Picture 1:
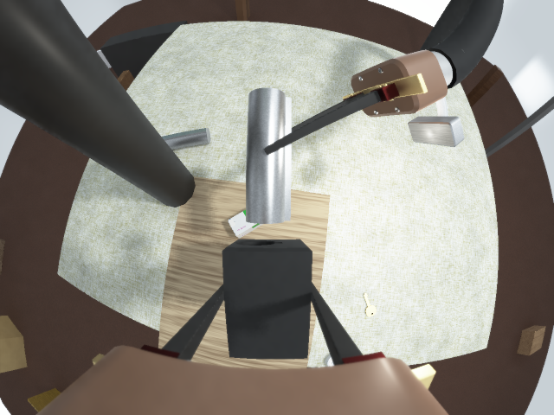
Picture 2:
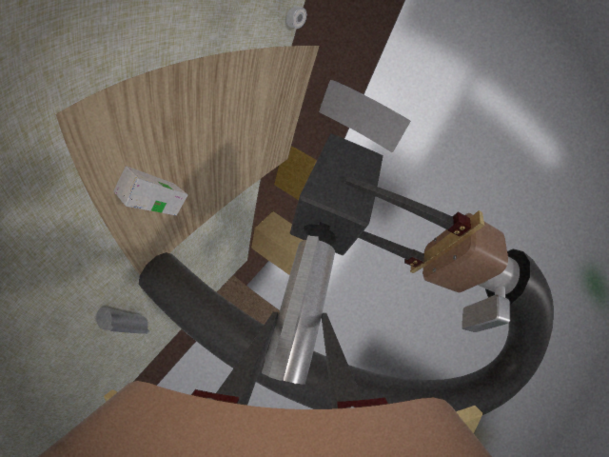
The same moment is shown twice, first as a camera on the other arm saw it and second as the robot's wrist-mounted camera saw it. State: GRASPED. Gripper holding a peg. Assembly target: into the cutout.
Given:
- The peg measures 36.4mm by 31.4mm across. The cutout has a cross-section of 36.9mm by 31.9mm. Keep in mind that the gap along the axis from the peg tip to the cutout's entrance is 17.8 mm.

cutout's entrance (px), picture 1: [255, 242]
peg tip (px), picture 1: [265, 221]
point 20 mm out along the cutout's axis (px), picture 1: [255, 218]
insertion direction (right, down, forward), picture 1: [0.00, 1.00, -0.03]
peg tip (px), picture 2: [316, 249]
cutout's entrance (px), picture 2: [319, 235]
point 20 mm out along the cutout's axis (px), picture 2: [311, 254]
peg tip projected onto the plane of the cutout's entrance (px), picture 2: [322, 232]
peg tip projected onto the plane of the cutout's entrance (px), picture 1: [265, 242]
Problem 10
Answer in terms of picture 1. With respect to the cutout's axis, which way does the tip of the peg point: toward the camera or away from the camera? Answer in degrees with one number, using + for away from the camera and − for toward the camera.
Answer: 6
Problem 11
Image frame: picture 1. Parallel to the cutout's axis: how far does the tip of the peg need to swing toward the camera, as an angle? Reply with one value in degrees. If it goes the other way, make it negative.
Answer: 6
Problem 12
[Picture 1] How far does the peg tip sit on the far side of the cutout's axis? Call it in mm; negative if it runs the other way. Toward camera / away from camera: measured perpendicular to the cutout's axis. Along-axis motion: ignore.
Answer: -2.3
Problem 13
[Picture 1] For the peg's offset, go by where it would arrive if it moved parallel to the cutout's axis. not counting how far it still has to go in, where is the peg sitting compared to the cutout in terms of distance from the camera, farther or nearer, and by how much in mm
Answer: nearer, 2.3 mm
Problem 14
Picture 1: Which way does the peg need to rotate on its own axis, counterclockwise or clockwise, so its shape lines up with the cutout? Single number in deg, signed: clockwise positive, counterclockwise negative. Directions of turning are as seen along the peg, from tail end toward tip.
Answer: 21
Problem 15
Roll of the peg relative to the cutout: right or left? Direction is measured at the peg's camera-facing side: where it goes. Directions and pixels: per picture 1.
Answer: right
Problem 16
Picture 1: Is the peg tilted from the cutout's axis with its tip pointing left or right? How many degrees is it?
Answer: 0°
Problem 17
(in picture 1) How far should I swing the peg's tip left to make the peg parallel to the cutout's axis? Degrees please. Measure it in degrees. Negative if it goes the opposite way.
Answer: 0
